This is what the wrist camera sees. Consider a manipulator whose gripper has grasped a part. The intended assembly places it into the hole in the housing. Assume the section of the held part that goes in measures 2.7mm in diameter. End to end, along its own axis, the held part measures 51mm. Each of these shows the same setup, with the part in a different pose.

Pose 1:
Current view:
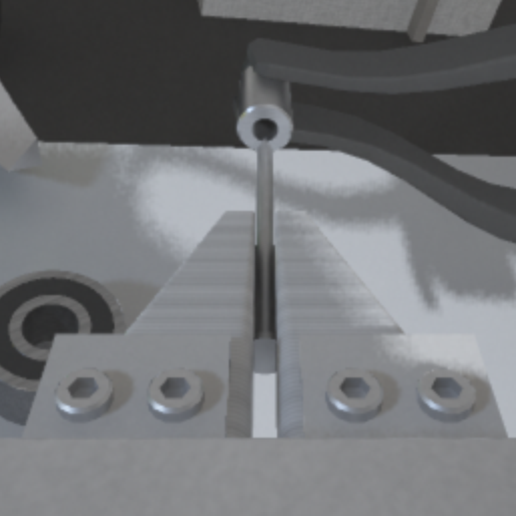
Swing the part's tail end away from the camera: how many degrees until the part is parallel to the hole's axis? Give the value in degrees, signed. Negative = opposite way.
0.0
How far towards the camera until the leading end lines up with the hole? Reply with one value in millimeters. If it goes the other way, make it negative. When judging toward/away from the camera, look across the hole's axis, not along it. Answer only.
0
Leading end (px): (265, 138)

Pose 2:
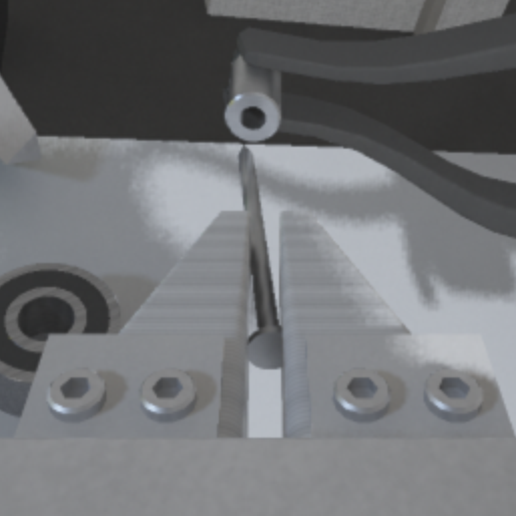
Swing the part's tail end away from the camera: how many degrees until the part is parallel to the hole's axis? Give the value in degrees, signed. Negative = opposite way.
2.7
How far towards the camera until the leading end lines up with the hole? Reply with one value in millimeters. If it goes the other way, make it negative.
3
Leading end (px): (244, 145)

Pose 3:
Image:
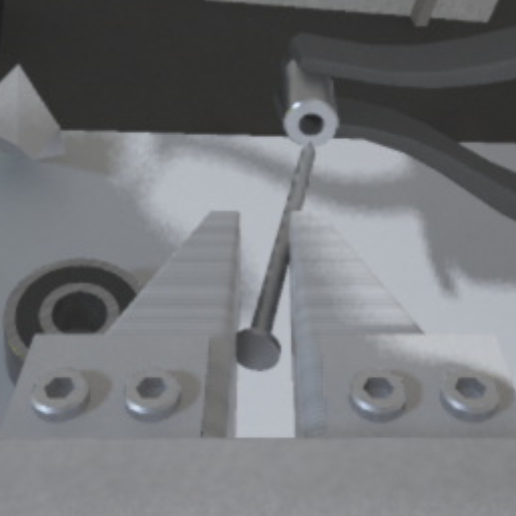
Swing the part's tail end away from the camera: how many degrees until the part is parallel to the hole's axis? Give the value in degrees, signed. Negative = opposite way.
3.4
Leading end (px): (311, 142)

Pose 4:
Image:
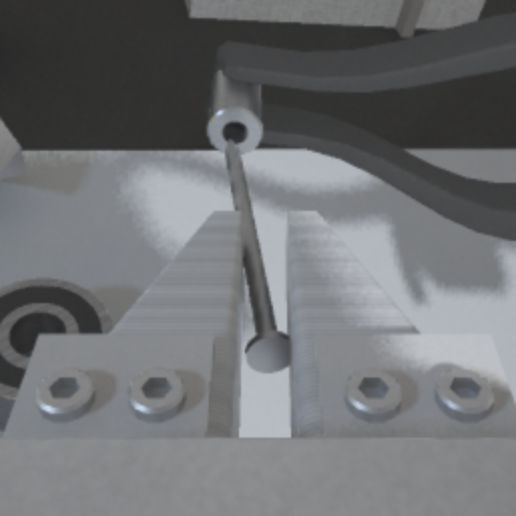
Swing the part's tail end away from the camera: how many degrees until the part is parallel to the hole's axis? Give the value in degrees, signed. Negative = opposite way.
0.3
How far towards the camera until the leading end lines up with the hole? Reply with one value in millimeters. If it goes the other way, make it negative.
-1
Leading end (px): (229, 139)

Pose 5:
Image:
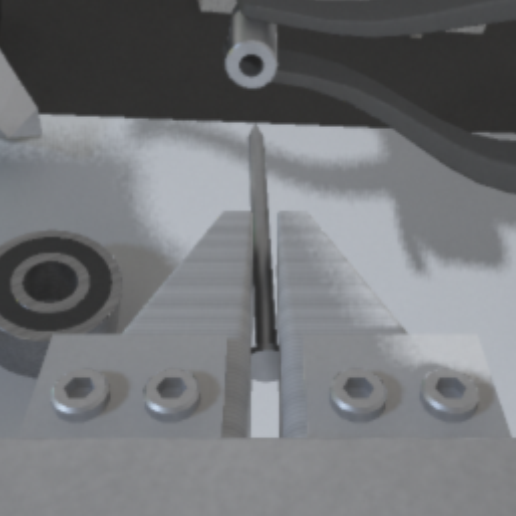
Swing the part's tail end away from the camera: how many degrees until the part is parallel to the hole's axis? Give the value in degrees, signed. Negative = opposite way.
-5.2
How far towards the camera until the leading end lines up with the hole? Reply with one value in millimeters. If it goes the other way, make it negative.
3
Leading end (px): (255, 124)

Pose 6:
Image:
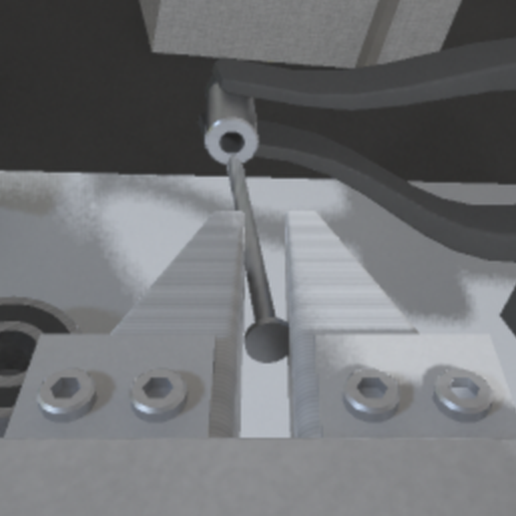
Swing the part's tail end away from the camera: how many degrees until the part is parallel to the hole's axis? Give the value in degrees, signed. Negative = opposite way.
2.8
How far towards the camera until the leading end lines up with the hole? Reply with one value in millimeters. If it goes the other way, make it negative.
-1
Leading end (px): (232, 155)

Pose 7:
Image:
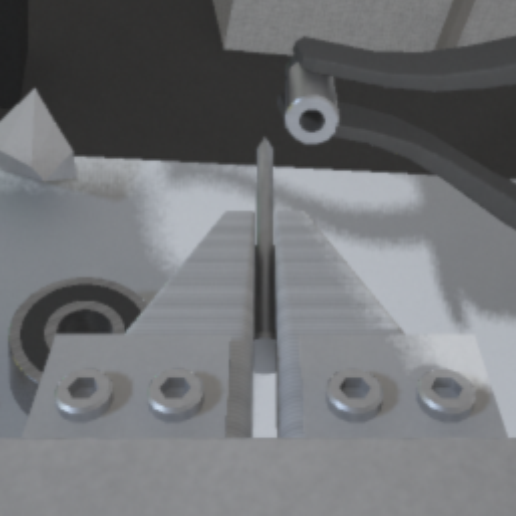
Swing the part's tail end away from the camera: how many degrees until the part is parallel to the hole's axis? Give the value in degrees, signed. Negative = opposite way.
-2.8
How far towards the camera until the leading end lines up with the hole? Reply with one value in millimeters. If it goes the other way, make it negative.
0
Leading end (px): (265, 138)

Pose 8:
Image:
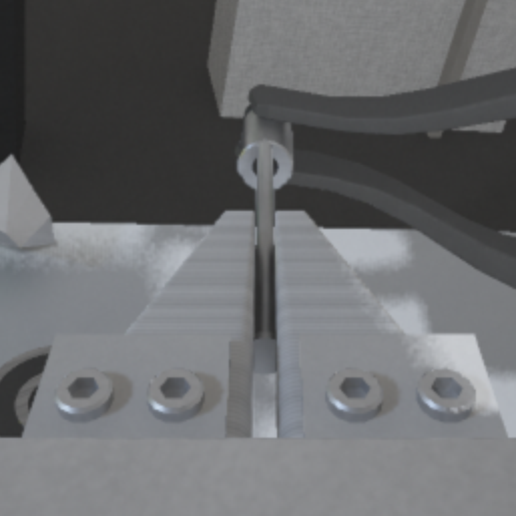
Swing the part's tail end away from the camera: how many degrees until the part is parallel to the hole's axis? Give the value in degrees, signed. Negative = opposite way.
-7.8
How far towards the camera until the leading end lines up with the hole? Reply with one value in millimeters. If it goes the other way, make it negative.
-6
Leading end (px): (265, 138)
